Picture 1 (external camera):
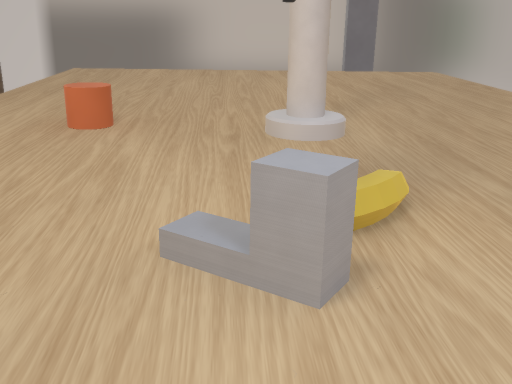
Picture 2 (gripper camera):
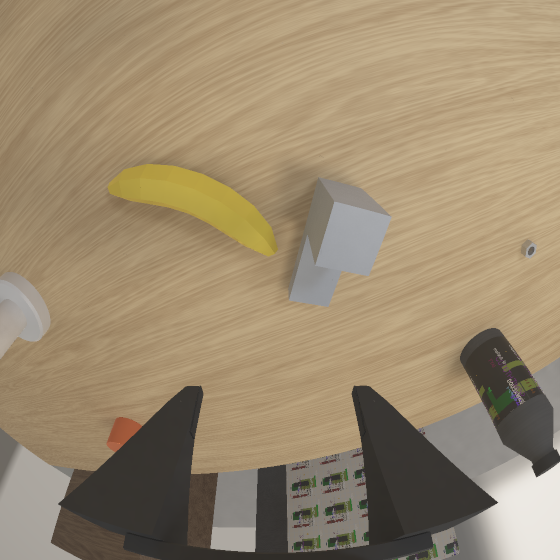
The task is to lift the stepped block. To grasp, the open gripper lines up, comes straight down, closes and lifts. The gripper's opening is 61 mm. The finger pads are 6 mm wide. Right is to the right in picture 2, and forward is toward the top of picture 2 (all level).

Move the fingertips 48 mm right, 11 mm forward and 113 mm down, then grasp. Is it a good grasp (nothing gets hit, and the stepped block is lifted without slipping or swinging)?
Yes.

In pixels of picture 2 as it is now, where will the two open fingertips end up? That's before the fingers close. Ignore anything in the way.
(302, 244) and (384, 246)

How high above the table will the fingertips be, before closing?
18 mm

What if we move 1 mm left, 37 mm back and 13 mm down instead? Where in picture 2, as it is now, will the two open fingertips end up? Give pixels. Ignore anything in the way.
(217, 410) and (333, 410)

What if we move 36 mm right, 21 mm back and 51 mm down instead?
(287, 342) and (388, 339)
